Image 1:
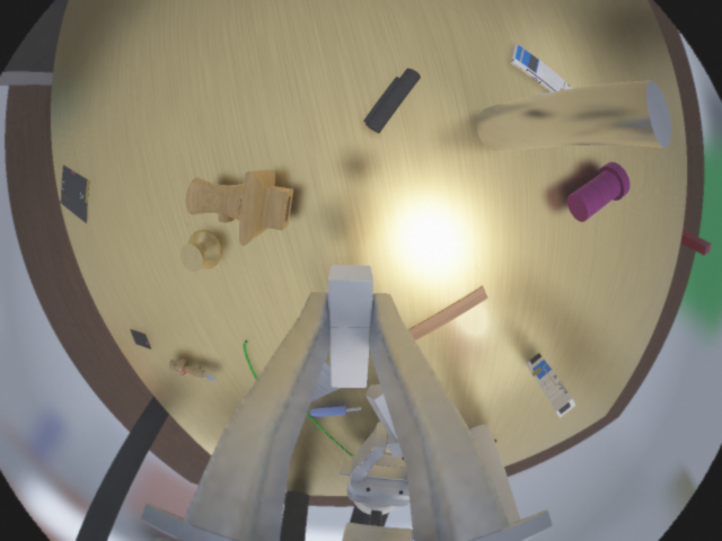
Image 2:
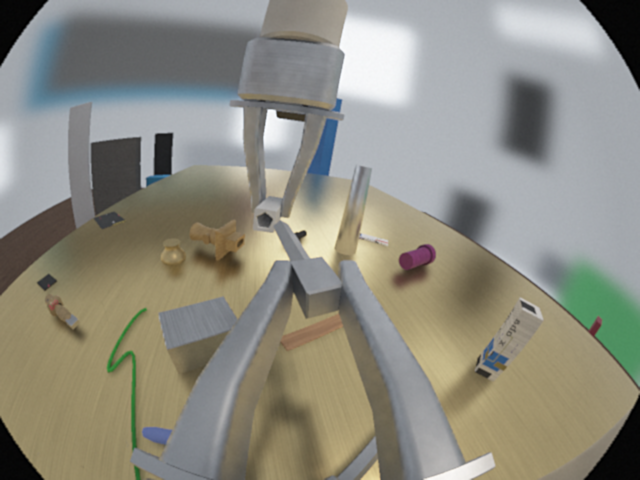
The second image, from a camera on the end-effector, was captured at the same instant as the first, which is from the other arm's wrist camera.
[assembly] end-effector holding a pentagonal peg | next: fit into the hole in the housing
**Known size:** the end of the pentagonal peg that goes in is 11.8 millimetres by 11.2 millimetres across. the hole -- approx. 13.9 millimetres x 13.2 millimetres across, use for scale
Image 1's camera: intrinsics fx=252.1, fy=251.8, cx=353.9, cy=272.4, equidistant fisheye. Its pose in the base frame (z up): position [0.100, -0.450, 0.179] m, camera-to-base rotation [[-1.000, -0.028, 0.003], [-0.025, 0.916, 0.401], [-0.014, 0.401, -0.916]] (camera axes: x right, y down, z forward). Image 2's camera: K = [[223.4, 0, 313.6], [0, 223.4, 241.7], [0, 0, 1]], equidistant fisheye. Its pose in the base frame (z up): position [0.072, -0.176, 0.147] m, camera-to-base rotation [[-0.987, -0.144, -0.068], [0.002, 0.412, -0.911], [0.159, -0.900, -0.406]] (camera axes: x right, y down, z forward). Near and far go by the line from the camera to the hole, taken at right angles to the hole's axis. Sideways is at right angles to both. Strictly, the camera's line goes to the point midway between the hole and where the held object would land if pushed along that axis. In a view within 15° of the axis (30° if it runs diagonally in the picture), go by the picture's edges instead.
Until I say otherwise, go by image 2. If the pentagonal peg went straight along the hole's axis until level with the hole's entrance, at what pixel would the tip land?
[282, 222]
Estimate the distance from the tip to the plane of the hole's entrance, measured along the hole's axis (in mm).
12.3
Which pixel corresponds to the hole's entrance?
[264, 220]
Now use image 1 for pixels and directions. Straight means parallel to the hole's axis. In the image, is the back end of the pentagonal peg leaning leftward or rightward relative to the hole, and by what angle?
Rightward, 20.9°
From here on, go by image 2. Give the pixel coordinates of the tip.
[280, 227]
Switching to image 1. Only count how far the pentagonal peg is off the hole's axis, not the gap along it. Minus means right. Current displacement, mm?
-15.3 mm
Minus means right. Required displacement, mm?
15.3 mm
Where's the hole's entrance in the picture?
[348, 375]
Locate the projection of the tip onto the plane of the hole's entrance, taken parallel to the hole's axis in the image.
[377, 376]
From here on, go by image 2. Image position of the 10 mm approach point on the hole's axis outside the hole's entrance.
[261, 224]
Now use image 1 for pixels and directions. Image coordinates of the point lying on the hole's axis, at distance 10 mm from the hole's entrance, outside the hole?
[348, 387]
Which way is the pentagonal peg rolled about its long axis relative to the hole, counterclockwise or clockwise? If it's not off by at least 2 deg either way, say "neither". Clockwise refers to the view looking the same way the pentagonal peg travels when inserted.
Counterclockwise
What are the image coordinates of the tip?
[375, 391]
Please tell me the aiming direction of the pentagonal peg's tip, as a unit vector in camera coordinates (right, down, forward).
[-0.34, -0.85, -0.40]
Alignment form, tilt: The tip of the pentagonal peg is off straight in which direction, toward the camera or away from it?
The tip is off straight by 6.0° toward the camera.
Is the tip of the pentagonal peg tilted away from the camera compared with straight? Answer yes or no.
no
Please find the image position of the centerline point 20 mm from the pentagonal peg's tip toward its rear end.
[384, 408]
